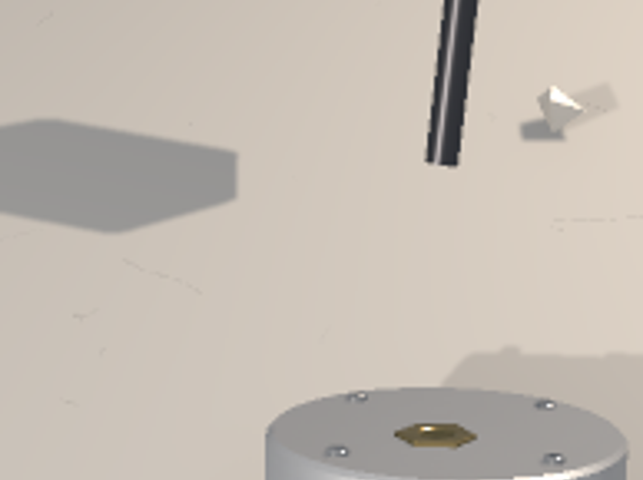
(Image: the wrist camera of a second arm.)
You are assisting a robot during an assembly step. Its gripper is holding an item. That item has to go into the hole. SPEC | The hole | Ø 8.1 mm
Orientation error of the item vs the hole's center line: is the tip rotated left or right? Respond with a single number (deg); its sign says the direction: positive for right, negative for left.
-5

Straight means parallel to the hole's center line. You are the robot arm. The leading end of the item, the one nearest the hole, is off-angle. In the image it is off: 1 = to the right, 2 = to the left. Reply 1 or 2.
2

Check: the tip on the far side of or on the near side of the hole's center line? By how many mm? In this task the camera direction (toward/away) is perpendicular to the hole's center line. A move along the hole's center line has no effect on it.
Unclear from this view: probably between 4.0 mm to the near side and 8.0 mm to the far side. I'd look again from closer, or from another side.

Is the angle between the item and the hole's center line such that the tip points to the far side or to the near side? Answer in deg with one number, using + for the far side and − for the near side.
1

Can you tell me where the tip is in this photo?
(441, 163)

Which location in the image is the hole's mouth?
(436, 432)

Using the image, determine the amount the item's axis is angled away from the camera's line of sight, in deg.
84°

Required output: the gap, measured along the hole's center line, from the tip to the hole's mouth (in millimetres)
57.7 mm

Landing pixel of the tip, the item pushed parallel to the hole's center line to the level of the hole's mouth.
(433, 430)

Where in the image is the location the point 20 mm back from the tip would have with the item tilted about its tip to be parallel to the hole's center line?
(444, 65)
